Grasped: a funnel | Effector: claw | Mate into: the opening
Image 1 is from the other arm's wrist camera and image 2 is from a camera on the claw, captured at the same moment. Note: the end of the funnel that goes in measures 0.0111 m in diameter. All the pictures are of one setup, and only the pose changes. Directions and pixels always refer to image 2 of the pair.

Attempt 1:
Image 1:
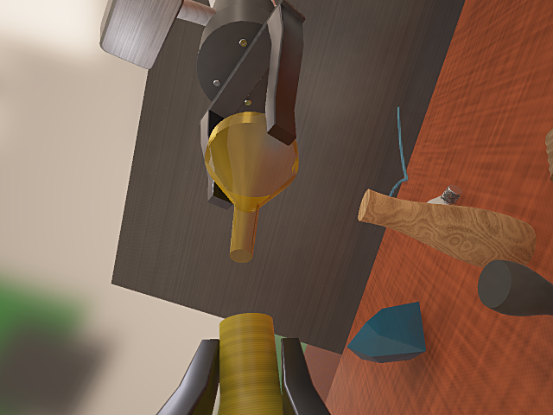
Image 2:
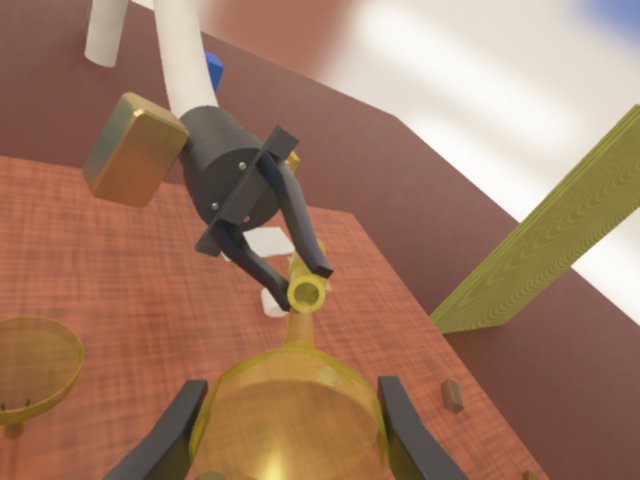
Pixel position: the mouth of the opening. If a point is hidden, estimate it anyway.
[306, 294]

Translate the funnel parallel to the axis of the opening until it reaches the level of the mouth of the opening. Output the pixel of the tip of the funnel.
[302, 291]

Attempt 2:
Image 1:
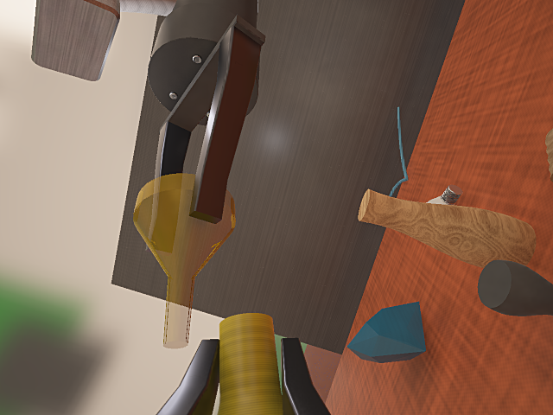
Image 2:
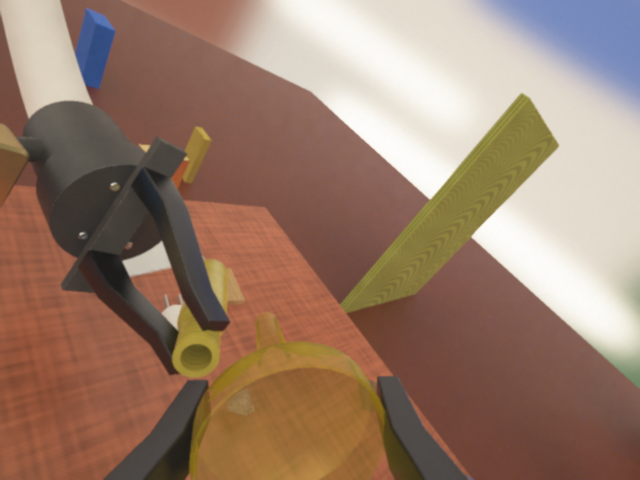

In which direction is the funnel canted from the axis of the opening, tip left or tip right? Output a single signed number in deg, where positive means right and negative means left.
-0.8

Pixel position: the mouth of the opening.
[196, 357]

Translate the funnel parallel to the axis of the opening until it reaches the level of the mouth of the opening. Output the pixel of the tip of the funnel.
[265, 321]

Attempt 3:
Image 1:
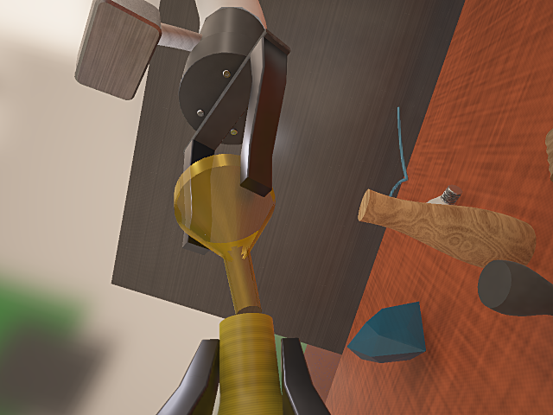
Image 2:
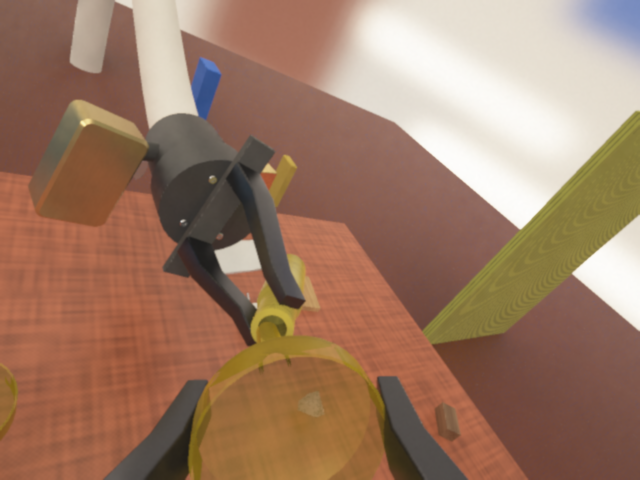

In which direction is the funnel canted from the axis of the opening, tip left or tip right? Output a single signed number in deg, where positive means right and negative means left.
-12.6

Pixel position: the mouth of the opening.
[272, 329]

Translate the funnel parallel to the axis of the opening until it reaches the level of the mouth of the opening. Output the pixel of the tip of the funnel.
[267, 329]

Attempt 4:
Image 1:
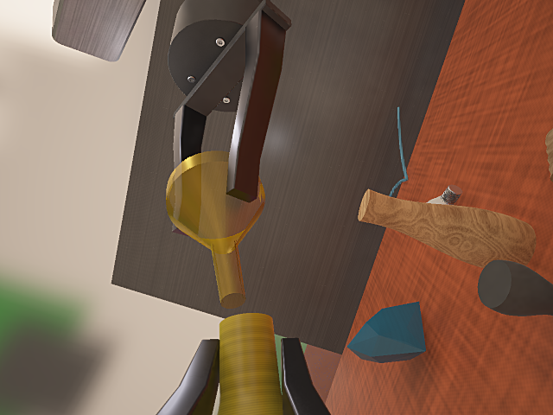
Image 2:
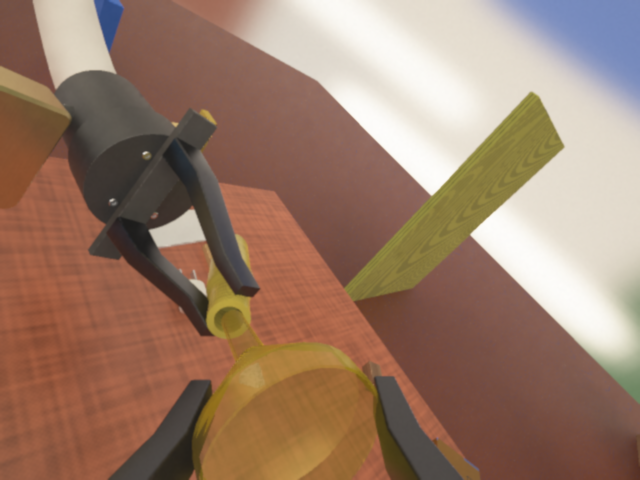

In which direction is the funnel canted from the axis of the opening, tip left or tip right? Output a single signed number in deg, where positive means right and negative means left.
-14.2

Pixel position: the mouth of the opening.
[229, 319]

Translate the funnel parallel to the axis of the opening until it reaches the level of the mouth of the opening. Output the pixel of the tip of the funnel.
[232, 311]
